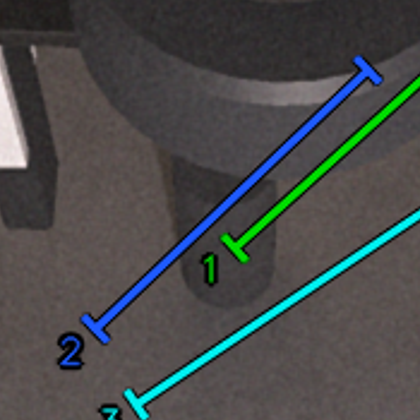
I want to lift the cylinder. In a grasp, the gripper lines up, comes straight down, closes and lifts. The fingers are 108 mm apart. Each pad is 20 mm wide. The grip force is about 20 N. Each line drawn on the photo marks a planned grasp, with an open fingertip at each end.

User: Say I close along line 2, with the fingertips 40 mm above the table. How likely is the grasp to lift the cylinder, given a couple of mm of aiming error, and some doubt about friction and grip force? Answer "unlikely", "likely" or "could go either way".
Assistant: likely
